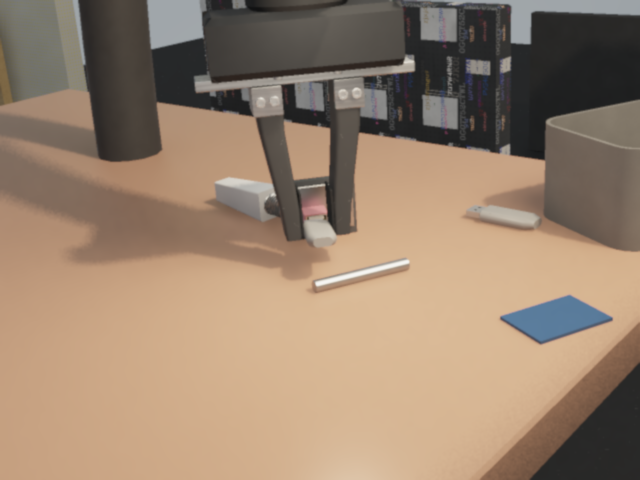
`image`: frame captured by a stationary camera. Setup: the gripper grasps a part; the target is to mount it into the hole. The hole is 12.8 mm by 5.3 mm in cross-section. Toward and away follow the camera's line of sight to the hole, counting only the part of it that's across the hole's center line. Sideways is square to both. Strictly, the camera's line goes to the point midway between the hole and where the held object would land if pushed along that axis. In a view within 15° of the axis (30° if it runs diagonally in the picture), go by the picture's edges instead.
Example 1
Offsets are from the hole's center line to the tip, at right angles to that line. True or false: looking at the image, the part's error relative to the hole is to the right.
False
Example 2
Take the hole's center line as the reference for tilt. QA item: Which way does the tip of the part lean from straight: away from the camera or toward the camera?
The tip leans 8° away from the camera.
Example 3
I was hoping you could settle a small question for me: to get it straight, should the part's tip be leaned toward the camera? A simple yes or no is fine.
Yes
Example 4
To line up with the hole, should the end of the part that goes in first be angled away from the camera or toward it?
toward
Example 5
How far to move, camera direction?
3 mm away from the camera.
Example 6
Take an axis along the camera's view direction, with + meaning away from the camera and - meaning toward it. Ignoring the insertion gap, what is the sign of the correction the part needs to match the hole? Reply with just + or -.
+
